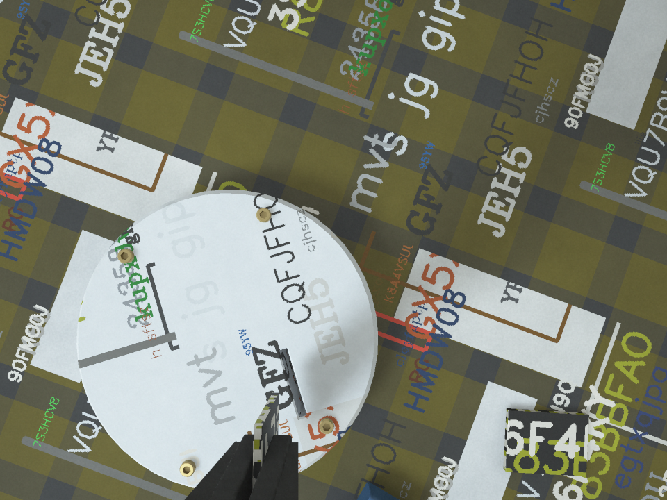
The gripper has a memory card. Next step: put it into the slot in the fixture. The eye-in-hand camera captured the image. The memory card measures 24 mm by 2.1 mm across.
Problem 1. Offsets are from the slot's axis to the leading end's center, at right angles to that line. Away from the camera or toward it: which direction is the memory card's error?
Away from the camera.

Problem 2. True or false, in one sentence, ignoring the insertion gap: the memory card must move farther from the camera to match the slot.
False, it must not move farther from the camera.

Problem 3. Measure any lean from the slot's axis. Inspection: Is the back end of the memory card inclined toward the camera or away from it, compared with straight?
The back end is inclined 7° toward the camera.

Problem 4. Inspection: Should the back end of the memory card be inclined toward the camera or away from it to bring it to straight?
The back end should be inclined 7° away from the camera.

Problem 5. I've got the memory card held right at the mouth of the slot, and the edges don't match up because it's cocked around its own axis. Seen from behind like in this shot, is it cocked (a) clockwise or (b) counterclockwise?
a

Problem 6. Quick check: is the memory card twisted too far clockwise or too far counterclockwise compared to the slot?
clockwise

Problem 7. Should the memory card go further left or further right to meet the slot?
right

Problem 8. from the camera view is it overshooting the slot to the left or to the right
to the left

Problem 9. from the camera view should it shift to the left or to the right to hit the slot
to the right
